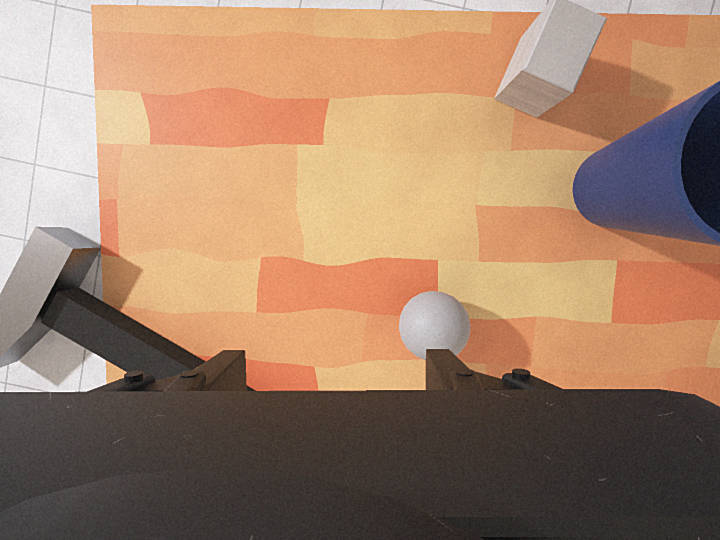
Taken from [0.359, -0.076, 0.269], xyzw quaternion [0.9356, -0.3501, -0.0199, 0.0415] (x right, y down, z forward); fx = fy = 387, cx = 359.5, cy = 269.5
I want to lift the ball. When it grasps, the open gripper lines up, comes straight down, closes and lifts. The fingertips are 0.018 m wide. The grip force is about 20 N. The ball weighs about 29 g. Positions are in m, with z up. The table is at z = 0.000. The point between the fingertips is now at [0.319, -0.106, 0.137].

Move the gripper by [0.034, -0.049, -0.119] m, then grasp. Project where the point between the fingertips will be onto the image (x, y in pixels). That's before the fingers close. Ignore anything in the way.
[435, 331]

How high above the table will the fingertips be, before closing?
0.018 m

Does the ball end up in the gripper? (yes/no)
yes
